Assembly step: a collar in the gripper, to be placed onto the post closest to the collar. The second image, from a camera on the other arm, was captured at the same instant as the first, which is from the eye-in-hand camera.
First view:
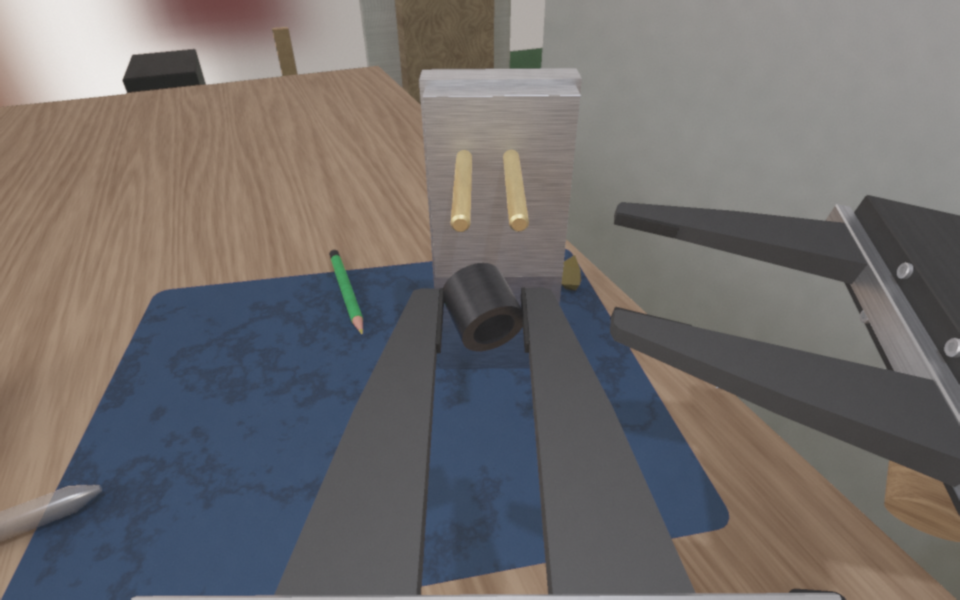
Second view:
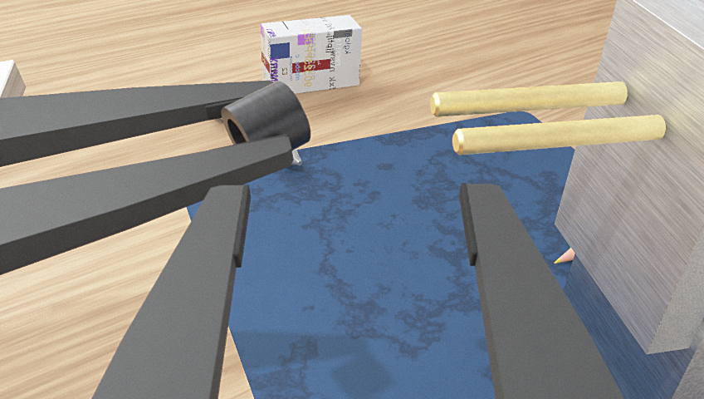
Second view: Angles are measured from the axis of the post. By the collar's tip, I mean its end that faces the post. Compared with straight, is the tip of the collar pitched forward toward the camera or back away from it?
The tip is pitched back away from the camera.
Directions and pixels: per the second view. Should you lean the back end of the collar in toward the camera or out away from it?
away
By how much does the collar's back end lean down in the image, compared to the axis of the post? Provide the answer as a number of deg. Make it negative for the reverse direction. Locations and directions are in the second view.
22
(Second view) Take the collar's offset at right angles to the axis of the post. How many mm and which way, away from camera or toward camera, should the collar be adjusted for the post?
5.7 mm away from the camera.
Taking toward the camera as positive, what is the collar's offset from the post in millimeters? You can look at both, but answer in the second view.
5.7 mm
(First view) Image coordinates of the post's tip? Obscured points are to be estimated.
[460, 224]
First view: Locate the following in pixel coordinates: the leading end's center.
[471, 285]
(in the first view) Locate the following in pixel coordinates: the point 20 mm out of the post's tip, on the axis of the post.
[458, 254]
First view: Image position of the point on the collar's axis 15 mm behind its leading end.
[490, 323]
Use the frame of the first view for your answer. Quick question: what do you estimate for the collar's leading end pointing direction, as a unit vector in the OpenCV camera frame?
[-0.37, -0.72, 0.59]
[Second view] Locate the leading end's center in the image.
[292, 111]
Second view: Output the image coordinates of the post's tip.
[432, 105]
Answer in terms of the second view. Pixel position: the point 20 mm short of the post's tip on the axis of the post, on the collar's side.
[368, 109]
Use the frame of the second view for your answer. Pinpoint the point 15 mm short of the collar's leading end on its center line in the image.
[246, 135]
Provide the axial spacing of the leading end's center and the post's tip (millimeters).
43.1 mm
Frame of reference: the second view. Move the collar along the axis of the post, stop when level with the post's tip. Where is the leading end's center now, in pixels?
[438, 102]
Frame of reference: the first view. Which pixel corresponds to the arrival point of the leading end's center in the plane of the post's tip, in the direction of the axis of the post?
[472, 216]
